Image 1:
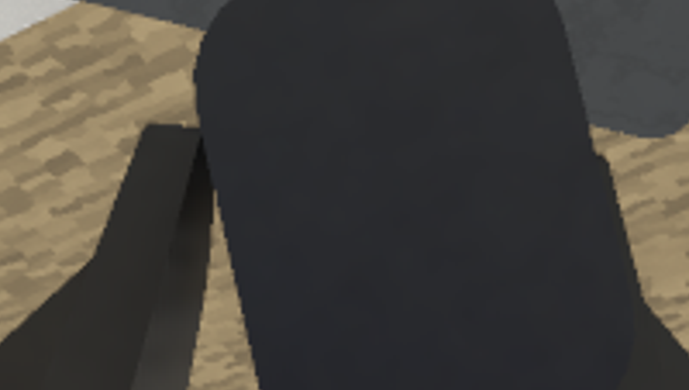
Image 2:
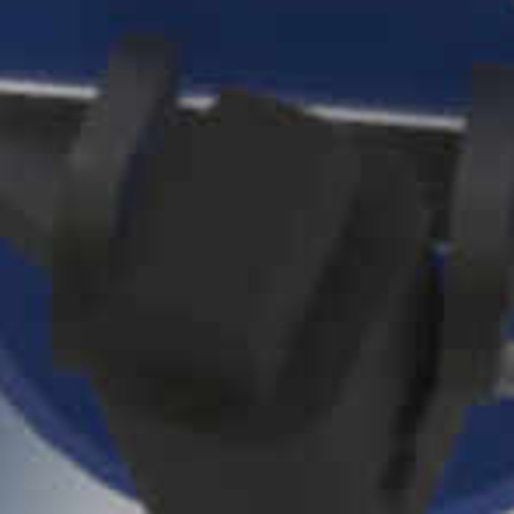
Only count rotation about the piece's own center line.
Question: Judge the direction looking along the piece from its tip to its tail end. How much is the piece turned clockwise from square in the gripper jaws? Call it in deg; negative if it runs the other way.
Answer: 17
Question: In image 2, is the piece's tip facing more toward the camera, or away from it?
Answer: toward
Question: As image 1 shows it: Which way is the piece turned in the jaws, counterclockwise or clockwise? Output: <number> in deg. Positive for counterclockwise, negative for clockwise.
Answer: 17
